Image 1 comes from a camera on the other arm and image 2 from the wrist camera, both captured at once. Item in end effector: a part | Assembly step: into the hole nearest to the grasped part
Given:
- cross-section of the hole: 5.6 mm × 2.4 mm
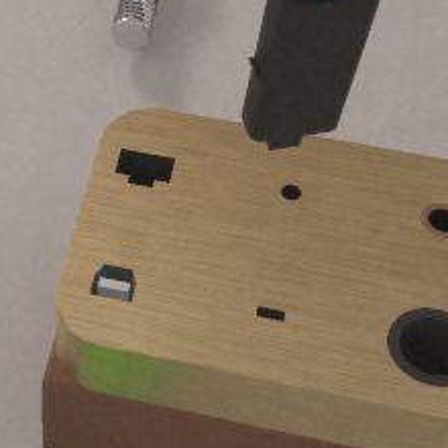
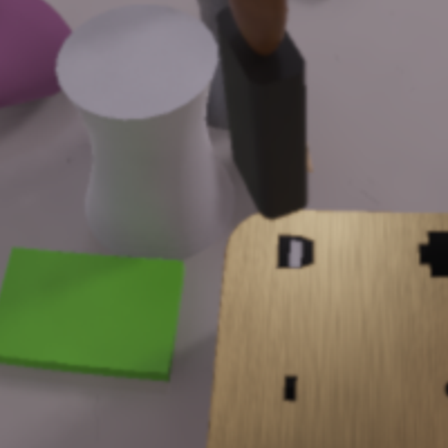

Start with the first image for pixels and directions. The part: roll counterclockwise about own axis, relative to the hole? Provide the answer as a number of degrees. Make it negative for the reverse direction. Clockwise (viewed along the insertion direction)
+25
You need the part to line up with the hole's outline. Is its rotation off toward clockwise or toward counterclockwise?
It's off toward counterclockwise.
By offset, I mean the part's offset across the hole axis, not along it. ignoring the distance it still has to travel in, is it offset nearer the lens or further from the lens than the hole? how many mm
nearer the lens, 4.4 mm
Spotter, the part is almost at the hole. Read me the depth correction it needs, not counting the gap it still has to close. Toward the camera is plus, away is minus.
-4.4 mm
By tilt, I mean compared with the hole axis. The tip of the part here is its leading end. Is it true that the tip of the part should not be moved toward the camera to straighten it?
No
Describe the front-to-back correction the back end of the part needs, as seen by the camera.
Leaning away from the camera
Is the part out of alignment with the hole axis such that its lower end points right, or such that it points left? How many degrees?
left, 1°
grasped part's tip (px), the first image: [282, 143]
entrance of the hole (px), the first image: [270, 313]
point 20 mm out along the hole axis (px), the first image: [288, 255]
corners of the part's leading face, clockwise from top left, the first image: [264, 141], [296, 136], [300, 146], [268, 151]
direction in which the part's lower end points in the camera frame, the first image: [0.01, 0.52, 0.86]
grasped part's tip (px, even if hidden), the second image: [271, 201]
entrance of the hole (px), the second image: [290, 388]
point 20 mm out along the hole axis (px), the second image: [292, 342]
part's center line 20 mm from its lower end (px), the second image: [264, 114]
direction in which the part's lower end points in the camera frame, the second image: [0.06, 0.73, 0.68]
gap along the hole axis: 53.8 mm
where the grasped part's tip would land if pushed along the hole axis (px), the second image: [271, 359]
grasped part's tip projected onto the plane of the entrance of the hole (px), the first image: [236, 323]
